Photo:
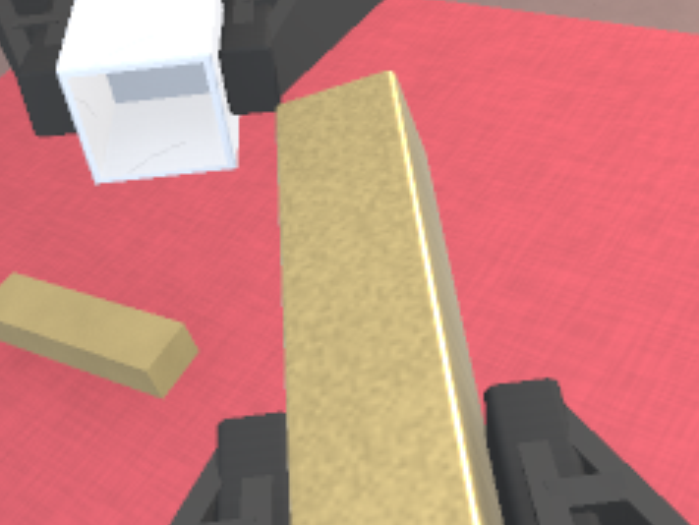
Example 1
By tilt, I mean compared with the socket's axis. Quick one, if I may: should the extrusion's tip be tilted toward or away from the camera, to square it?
Toward

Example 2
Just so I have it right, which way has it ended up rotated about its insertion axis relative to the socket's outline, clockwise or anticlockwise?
Anticlockwise

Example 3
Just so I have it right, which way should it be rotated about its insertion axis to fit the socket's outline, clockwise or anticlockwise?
Clockwise

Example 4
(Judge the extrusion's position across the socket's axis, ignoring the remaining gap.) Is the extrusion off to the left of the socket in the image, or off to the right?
It's off to the right.

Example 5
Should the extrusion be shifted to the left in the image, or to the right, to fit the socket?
It should be shifted to the left.

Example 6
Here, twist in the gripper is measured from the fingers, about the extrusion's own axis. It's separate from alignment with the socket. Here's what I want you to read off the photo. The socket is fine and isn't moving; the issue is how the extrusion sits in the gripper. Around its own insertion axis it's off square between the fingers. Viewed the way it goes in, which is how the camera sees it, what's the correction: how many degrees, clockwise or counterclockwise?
13 degrees clockwise

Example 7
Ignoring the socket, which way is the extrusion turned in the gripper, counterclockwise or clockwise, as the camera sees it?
It's turned counterclockwise in the gripper.
